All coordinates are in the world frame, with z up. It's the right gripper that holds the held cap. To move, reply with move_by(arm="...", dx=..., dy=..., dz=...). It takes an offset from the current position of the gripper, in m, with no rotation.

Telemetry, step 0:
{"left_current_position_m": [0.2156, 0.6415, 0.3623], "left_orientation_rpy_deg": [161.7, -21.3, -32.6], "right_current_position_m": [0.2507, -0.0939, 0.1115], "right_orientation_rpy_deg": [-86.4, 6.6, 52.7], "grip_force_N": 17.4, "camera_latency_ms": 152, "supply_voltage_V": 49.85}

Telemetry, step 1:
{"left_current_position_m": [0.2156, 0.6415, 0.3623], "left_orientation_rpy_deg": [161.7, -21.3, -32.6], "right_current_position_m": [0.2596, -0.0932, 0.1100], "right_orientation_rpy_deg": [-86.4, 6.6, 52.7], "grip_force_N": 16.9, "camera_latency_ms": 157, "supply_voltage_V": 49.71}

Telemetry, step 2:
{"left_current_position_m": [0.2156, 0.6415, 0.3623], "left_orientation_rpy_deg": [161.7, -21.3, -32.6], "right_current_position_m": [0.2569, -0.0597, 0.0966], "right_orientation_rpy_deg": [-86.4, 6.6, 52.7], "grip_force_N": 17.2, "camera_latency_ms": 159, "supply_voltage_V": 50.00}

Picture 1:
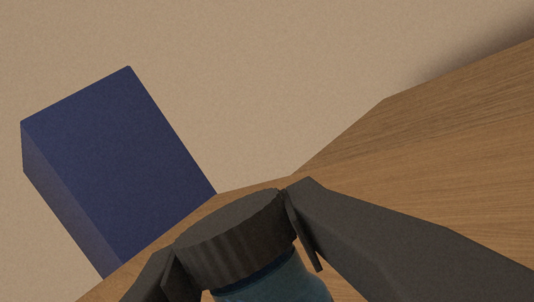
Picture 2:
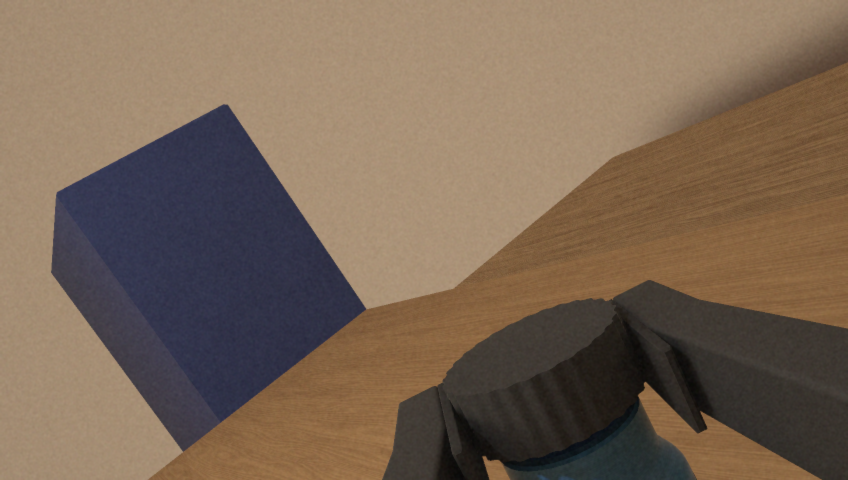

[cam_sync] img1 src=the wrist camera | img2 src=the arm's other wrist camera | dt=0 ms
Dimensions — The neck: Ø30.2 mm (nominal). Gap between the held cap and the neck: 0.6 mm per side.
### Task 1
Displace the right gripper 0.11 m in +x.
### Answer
move_by(arm="right", dx=0.1100, dy=0.0000, dz=0.0000)

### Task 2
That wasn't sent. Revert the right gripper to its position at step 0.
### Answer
move_by(arm="right", dx=-0.0062, dy=-0.0342, dz=0.0149)
